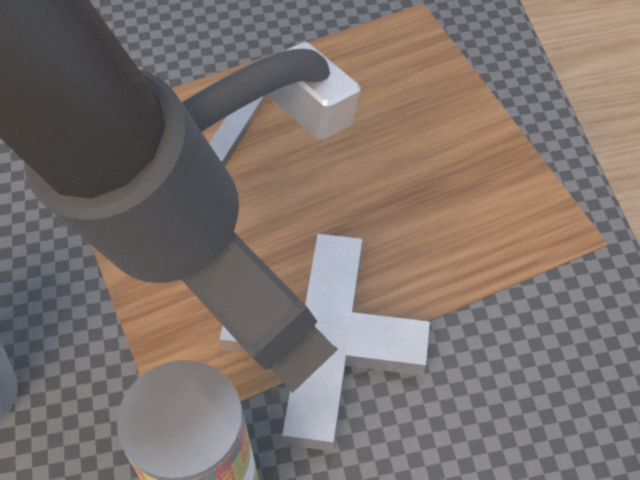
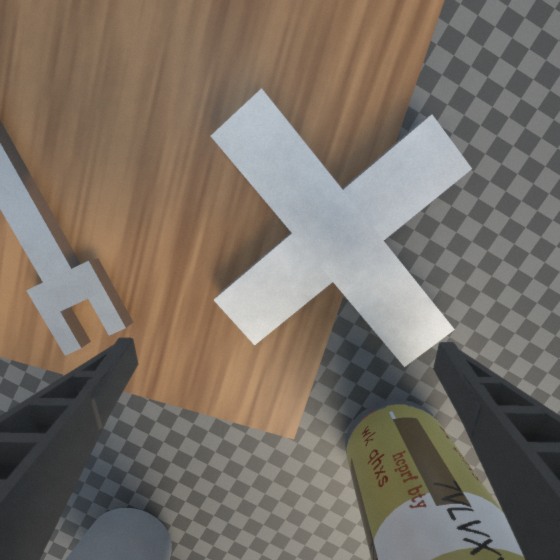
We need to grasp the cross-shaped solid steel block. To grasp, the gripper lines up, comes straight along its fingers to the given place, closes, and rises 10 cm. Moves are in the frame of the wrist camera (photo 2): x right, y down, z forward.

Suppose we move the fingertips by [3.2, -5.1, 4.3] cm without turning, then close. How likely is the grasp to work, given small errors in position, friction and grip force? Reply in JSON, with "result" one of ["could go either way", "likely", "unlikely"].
{"result": "likely"}
